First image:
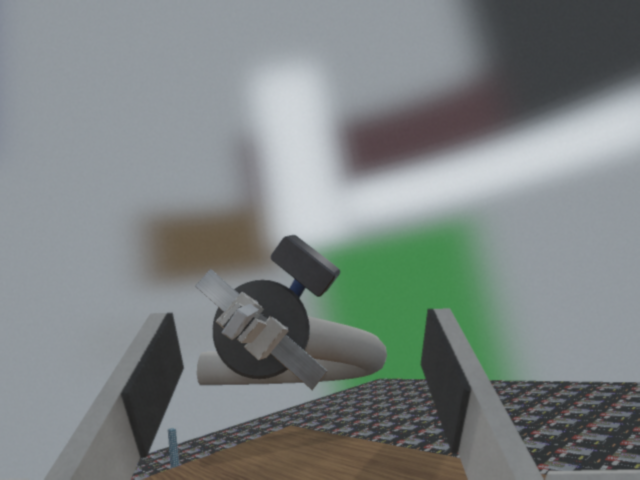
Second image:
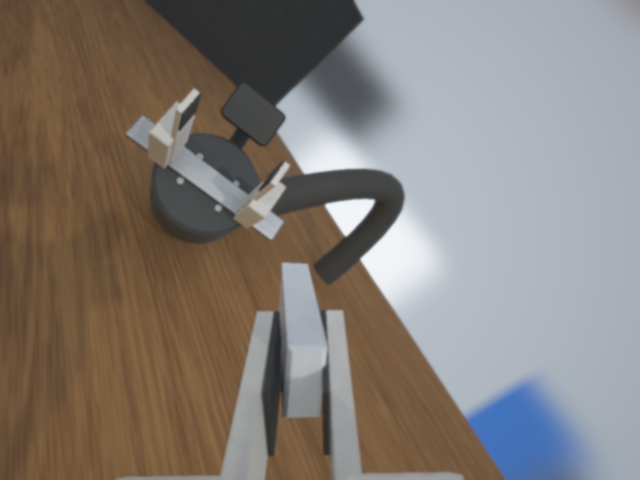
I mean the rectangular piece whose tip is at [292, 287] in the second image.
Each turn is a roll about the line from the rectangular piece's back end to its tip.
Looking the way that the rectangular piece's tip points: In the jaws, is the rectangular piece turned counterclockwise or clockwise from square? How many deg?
6° clockwise
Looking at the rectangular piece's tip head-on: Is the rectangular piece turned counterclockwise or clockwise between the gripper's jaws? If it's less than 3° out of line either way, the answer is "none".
counterclockwise
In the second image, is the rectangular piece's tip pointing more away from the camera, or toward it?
away
